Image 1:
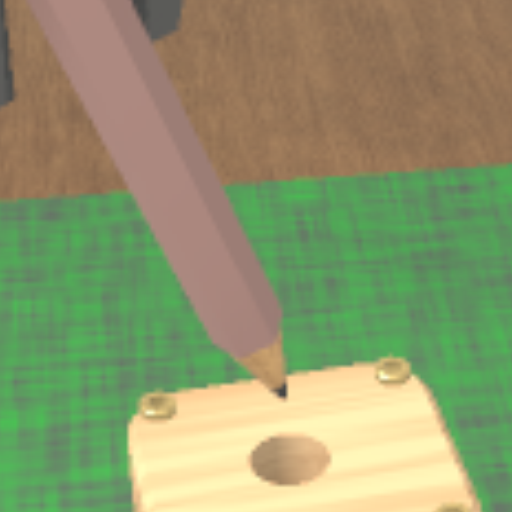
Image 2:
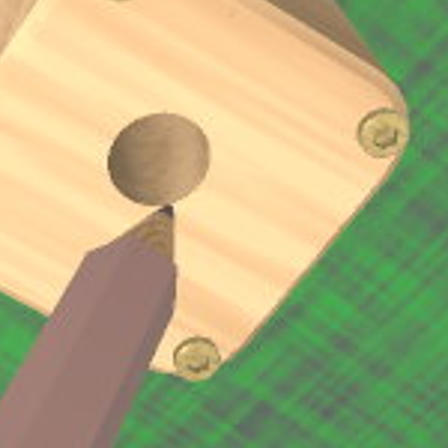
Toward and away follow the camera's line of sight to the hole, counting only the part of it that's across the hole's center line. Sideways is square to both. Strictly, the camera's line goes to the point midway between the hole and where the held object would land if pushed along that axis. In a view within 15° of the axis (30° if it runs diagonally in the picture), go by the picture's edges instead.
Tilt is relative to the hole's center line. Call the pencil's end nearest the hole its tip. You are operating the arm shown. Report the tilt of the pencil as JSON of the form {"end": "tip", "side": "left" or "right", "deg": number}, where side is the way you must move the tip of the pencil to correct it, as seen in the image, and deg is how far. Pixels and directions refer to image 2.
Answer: {"end": "tip", "side": "left", "deg": 20}
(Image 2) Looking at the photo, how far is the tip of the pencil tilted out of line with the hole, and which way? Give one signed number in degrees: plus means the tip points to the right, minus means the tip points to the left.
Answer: 20°
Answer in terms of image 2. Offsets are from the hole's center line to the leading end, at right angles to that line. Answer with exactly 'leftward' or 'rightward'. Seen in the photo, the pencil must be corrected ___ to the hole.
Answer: rightward
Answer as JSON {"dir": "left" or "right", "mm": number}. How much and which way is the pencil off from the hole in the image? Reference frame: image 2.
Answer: {"dir": "left", "mm": 1}
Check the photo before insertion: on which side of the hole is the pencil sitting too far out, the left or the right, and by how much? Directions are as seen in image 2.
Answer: The left, 1 mm
